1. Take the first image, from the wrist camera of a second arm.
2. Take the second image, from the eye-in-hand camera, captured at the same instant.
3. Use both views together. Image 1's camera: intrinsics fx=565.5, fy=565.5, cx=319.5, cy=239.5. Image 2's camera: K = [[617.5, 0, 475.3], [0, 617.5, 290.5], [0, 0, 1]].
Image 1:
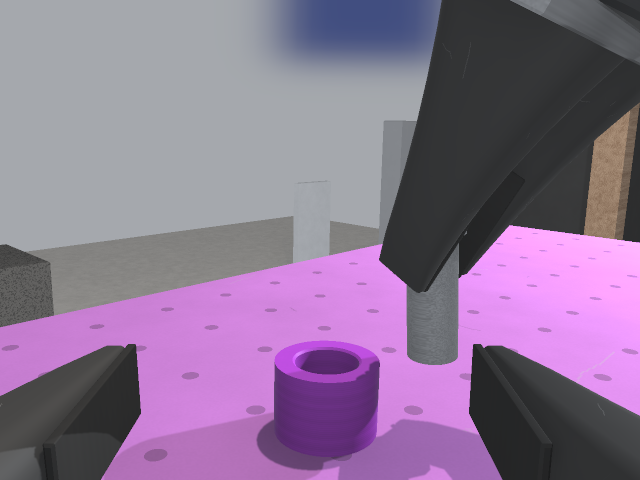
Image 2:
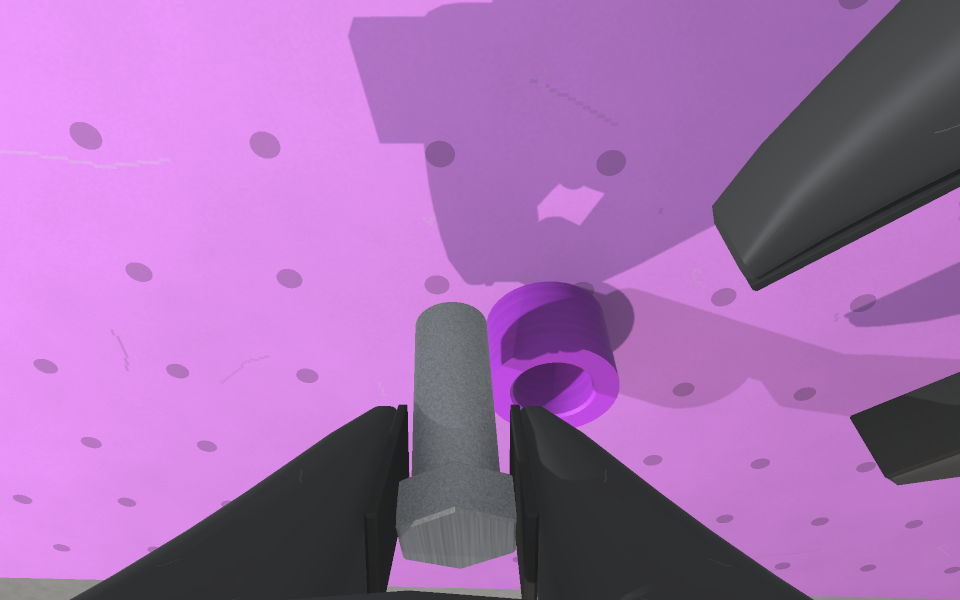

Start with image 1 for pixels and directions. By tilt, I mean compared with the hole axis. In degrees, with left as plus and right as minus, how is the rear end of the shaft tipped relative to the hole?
+3°
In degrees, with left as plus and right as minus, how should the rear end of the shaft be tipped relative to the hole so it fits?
-3°
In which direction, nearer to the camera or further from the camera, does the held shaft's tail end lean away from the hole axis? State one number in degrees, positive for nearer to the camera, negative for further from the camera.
1
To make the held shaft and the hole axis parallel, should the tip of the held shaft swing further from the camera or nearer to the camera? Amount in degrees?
1 deg nearer
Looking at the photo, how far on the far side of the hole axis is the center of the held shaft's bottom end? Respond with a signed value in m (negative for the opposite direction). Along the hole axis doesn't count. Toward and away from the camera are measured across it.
0.0075
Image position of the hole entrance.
(327, 359)
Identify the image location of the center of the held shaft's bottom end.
(432, 354)
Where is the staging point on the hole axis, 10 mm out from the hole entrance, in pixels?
(327, 325)
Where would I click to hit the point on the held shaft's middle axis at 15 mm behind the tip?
(432, 304)
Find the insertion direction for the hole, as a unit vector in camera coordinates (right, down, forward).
[-0.02, 0.98, 0.19]
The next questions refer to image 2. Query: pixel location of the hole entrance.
(553, 391)
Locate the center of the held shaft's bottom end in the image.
(451, 327)
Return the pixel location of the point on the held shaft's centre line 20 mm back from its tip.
(453, 410)
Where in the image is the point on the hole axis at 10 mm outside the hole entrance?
(557, 428)
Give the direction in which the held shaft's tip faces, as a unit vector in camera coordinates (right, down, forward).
[-0.05, -0.69, 0.72]
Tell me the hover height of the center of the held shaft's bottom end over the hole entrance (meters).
0.0006
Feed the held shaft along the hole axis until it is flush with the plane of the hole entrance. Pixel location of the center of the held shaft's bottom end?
(451, 325)
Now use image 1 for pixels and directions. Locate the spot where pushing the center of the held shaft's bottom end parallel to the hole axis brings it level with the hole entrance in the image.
(432, 356)
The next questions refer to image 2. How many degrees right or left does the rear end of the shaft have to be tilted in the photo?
3° left.
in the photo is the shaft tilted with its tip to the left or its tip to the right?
left
